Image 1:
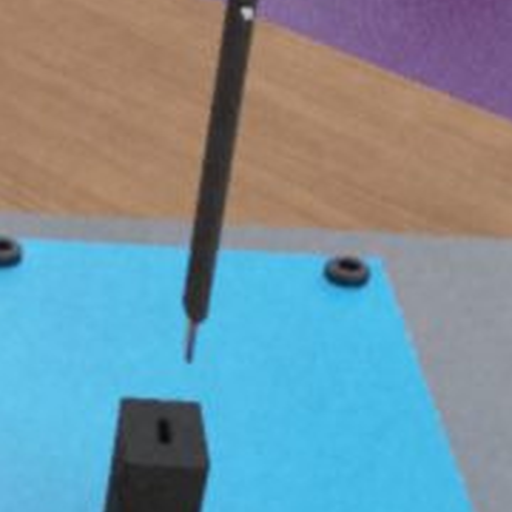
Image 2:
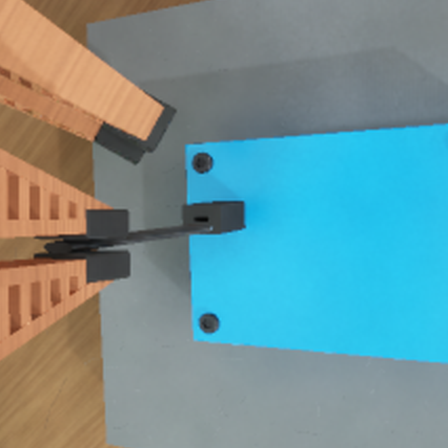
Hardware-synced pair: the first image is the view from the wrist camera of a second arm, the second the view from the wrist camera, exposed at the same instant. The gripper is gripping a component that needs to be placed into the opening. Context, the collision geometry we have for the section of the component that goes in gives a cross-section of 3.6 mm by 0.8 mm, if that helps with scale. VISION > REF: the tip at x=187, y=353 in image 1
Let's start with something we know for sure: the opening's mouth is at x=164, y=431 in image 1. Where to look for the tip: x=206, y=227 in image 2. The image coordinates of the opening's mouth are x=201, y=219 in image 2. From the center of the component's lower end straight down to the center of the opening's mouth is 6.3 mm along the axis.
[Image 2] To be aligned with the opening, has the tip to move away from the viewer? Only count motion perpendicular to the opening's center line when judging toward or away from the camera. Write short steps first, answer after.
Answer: Image 2: tip at x=206, y=227, opening at x=201, y=219
Image 1: tip at x=187, y=353, opening at x=164, y=431
Let g be the gap along the axis, d the offset away from image 2's camera, and s the offset downward in image 2
s ≈ 2.3 mm
In image 2 it looks -0.9 mm out along the axis: 0.42 g + 0.91 d - 0.01 s = -0.9
In image 1 it looks 7.7 mm out along the axis: 0.81 g - 0.56 d + 0.19 s = 7.7
Solving: g = 6.3 mm, d = -3.9 mm
Answer: Yes
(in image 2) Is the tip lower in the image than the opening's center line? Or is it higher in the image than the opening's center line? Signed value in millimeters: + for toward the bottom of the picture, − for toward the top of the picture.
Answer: +2.3
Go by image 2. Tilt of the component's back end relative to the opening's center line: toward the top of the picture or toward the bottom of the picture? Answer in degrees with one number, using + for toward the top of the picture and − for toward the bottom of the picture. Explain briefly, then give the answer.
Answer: Tip at x=206, y=227
50 mm back along its center line: x=97, y=242
If it were straight, that would be at x=96, y=247
The difference has a component of 5.0 px toward the top of the picture
At about 5.25 px/mm, that's 5.0 / 5.25 = 1.0 mm
Its back end leans asin(1.0 / 50) = 1° that way, so its tip points toward the bottom of the picture
Answer: +1
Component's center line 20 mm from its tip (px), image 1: x=217, y=160
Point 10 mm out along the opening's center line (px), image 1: x=179, y=343
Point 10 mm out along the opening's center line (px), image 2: x=183, y=222
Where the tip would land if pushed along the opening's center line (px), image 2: x=216, y=225
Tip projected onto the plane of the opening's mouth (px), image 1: x=178, y=407
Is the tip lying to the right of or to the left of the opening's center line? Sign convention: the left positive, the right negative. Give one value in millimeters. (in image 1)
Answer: -0.9
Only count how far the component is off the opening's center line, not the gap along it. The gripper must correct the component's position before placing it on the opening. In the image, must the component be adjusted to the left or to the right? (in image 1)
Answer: To the left
